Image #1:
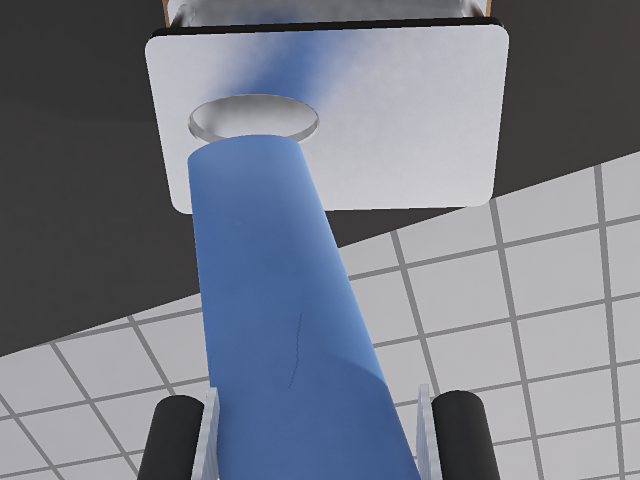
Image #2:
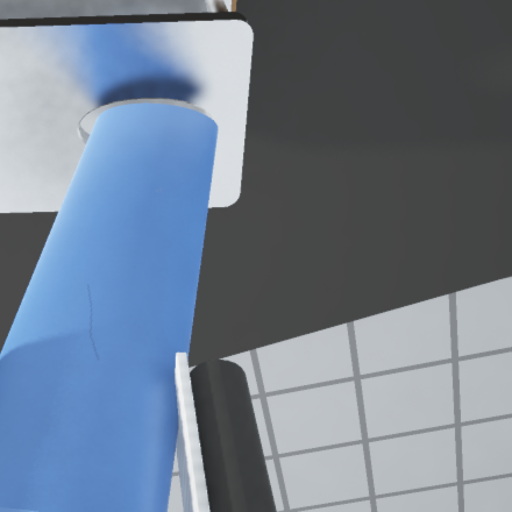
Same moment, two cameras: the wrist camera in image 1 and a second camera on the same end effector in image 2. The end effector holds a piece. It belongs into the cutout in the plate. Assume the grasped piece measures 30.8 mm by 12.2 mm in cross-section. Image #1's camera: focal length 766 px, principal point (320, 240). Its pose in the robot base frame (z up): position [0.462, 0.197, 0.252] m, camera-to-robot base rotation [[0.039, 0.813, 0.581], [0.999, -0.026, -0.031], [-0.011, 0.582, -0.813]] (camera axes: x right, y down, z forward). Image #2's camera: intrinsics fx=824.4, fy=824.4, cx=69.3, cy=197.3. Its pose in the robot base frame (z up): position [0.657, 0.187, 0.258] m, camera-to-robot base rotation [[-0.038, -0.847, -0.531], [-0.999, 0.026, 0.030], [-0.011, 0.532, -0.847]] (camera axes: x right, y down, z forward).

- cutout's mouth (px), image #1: (253, 123)
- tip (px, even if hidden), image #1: (244, 154)
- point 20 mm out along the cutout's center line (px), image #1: (247, 160)
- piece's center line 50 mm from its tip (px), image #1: (270, 264)
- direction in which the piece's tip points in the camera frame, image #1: [-0.19, -0.56, 0.80]
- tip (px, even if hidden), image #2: (156, 124)
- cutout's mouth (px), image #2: (145, 128)
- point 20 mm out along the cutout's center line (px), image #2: (151, 165)
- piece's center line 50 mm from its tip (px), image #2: (126, 236)
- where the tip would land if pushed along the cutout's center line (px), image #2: (154, 110)
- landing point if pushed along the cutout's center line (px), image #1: (247, 140)

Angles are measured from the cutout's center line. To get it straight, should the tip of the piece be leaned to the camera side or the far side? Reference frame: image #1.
Lean it 3° to the camera side.

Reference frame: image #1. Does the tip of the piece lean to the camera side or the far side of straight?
It leans to the far side, by 3°.

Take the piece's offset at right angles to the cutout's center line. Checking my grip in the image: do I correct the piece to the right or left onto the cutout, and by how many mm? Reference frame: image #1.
Right, 0.9 mm

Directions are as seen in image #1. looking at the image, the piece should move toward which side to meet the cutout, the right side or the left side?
the right side

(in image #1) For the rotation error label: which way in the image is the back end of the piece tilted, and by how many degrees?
Right, 11°

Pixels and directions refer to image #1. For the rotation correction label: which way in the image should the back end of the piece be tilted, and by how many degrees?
Left, 11°

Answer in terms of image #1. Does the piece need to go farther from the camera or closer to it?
Closer to the camera, by 5.5 mm.

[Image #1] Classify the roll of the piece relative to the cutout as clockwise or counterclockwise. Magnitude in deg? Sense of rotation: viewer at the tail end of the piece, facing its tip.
0 deg

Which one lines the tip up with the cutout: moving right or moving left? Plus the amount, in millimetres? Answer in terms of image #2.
left, 2.9 mm

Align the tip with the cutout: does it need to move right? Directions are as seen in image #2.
no
